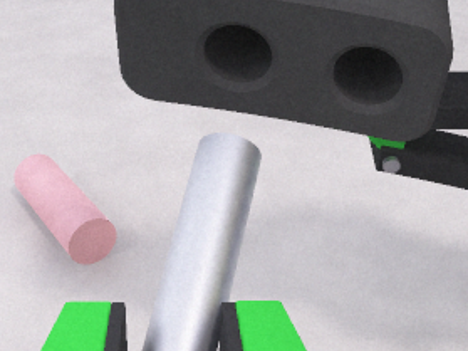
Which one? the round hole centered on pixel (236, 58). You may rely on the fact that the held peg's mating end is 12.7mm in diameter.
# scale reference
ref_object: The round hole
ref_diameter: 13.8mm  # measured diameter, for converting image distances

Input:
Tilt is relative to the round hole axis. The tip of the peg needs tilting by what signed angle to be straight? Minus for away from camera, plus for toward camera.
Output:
-16°
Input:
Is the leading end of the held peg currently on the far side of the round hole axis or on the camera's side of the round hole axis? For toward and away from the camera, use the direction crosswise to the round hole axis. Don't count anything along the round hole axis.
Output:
Far side
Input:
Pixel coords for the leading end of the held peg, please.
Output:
(229, 151)
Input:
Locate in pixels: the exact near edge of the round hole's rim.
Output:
(245, 30)
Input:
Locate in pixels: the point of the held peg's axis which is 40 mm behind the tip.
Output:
(181, 342)
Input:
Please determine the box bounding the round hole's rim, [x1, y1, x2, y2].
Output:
[202, 28, 271, 86]
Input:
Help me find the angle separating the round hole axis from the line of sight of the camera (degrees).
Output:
34 degrees
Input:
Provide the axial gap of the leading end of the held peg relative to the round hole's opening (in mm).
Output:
13 mm
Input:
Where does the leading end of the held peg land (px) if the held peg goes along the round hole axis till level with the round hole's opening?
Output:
(242, 112)
